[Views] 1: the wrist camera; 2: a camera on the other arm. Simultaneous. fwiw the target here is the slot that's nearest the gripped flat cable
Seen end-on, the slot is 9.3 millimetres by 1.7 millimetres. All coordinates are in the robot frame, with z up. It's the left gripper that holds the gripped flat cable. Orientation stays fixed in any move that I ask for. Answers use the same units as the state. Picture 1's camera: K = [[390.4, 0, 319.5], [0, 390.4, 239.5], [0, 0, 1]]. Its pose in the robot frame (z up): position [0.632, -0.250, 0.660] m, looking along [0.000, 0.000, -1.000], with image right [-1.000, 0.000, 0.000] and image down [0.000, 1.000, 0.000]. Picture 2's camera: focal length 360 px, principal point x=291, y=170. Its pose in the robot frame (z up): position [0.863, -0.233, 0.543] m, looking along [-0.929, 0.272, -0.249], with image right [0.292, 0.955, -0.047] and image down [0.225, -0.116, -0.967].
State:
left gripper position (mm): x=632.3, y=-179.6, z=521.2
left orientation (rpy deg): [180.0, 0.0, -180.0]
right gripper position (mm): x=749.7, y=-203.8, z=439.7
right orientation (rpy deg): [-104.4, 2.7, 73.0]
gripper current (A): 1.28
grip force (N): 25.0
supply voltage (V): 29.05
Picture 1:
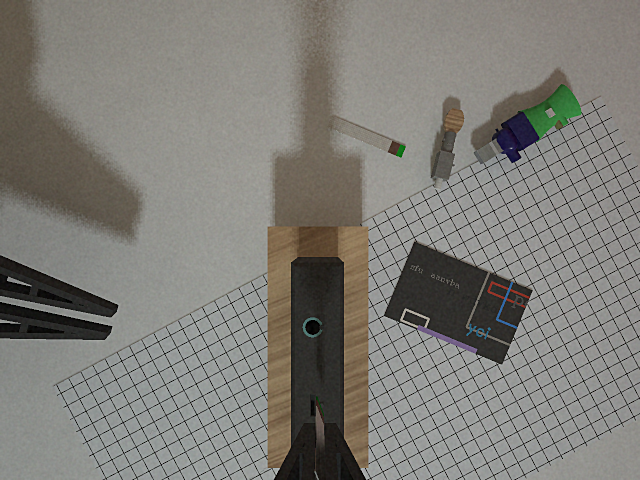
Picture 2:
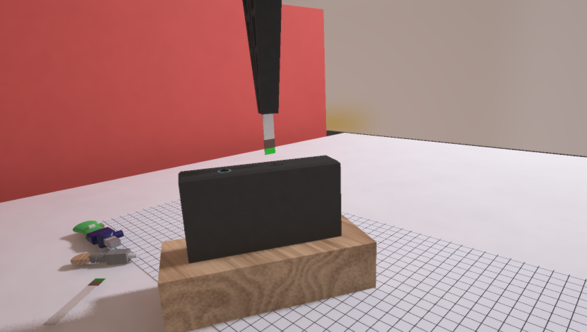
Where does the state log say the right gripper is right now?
x=749.7, y=-203.8, z=439.7
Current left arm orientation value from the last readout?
[180.0, 0.0, -180.0]
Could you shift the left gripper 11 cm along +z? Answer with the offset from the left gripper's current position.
x=0.0, y=0.0, z=110.0
